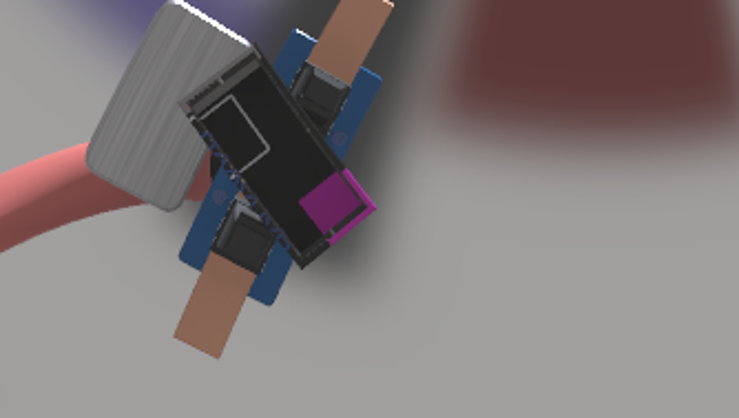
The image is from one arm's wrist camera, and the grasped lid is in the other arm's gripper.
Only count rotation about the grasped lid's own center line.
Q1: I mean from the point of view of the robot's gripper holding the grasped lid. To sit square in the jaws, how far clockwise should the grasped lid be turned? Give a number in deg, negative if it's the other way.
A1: 25
